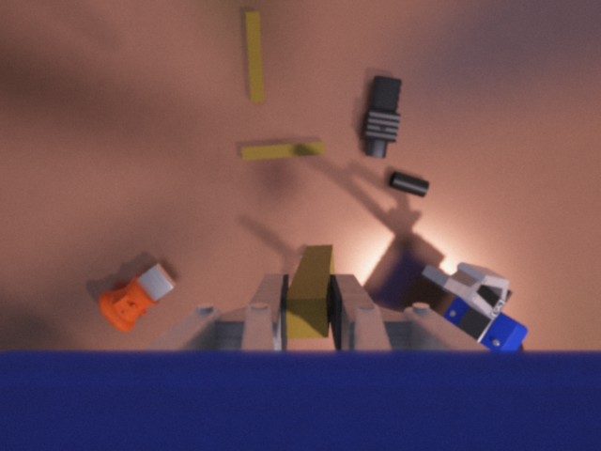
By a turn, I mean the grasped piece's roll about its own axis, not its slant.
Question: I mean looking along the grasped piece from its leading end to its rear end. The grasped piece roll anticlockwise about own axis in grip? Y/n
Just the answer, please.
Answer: no
